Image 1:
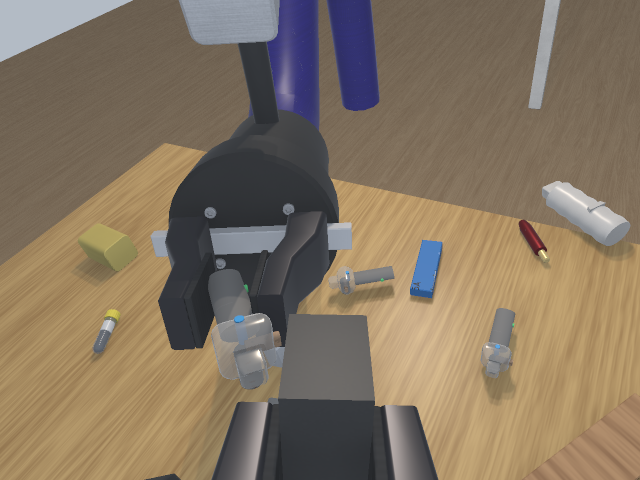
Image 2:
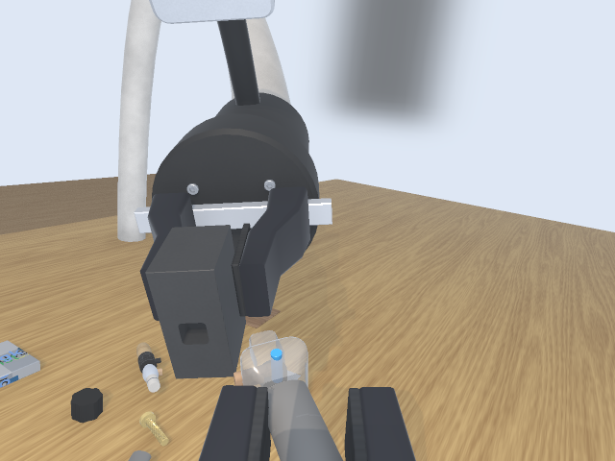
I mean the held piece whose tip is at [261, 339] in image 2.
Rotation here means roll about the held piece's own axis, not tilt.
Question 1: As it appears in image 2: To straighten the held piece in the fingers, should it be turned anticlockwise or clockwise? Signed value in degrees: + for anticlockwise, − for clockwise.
0
